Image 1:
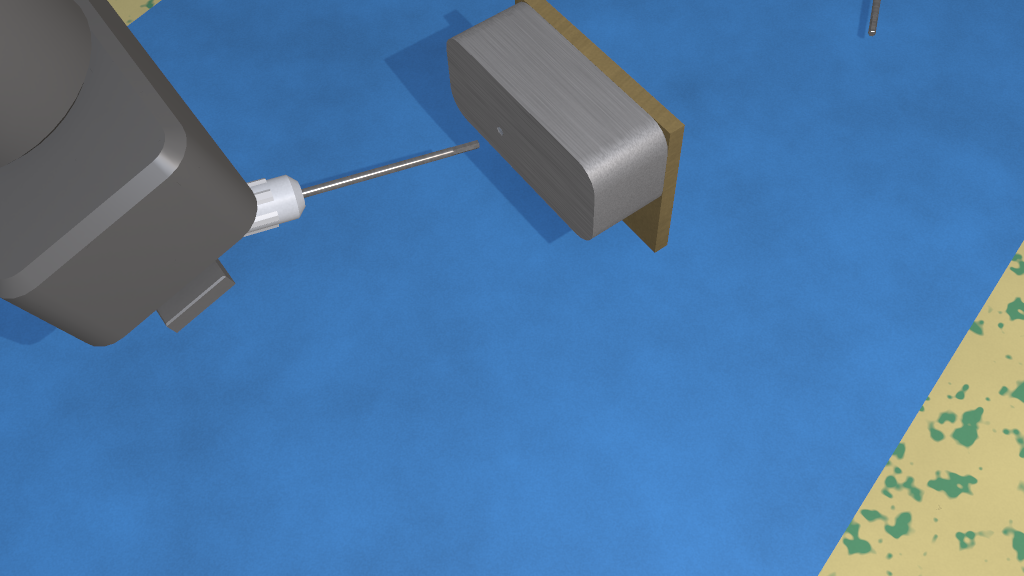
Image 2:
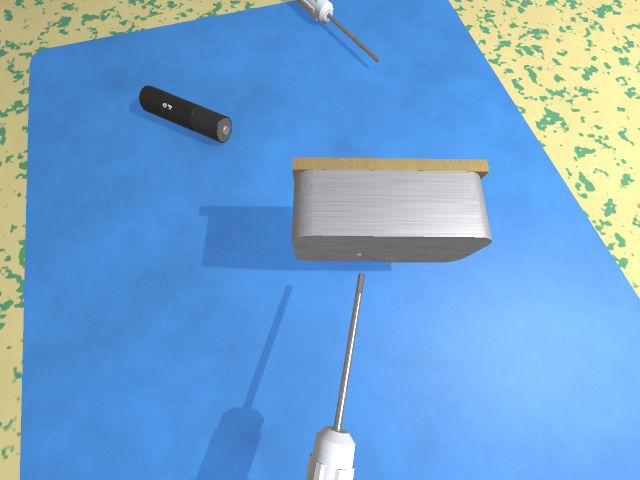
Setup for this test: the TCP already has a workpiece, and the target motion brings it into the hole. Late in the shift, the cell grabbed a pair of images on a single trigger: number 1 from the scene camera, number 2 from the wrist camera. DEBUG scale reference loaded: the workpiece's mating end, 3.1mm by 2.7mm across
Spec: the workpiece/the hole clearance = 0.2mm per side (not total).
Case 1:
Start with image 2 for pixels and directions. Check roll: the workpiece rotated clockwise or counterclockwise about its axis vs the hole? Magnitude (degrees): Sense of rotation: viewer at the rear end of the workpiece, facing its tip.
Unclear from this view: somewhere between 23.0 degrees clockwise and 14.0 degrees counterclockwise. I'd look again from closer, or from another side.

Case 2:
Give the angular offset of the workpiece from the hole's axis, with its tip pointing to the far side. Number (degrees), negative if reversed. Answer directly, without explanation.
7.9

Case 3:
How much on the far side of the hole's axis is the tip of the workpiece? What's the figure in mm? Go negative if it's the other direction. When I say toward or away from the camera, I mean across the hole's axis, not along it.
-0.2

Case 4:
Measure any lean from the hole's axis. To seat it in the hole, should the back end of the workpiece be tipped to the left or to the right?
right

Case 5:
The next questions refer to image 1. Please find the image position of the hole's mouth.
(500, 130)

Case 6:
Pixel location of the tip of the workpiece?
(478, 144)

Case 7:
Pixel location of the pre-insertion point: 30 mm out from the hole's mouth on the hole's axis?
(429, 170)

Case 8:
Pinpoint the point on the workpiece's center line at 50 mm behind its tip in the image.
(342, 182)

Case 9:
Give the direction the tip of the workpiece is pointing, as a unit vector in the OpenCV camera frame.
[0.91, -0.30, 0.29]

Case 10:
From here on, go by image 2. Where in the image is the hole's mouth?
(360, 254)

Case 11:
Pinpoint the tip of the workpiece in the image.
(361, 273)

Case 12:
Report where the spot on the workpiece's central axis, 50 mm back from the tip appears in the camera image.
(343, 387)

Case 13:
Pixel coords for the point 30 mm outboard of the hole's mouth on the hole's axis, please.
(362, 317)

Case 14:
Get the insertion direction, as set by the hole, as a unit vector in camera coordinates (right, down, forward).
[0.01, -0.96, 0.29]

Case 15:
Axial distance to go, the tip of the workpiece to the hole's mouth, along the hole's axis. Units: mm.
9.8 mm

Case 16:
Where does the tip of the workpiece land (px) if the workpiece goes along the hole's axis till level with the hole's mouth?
(361, 254)

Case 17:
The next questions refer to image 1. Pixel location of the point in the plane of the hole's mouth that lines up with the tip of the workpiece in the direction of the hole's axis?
(500, 131)
